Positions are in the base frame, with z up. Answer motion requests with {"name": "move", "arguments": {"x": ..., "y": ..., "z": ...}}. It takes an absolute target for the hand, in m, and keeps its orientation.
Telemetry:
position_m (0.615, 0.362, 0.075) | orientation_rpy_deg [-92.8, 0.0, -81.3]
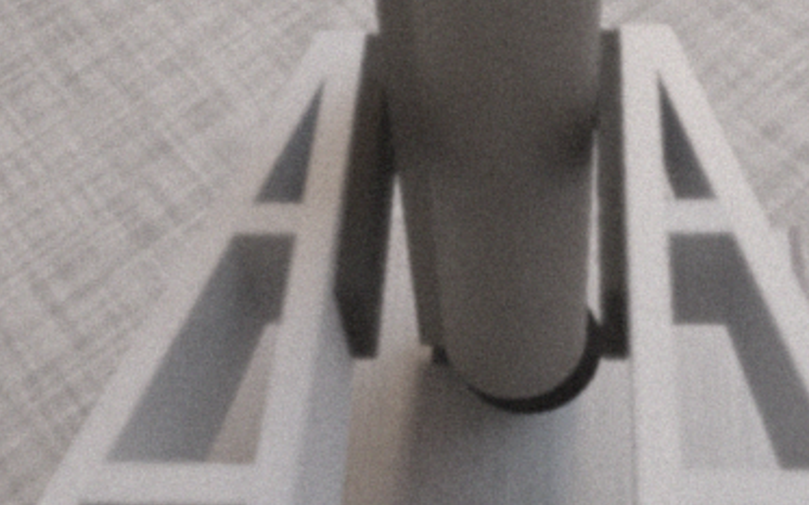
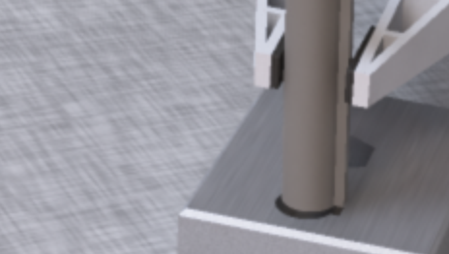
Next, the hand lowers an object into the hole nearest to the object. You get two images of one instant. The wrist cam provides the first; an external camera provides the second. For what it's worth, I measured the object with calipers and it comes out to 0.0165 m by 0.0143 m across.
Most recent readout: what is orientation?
[-92.8, 0.0, -81.3]
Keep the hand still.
{"name": "move", "arguments": {"x": 0.615, "y": 0.362, "z": 0.075}}
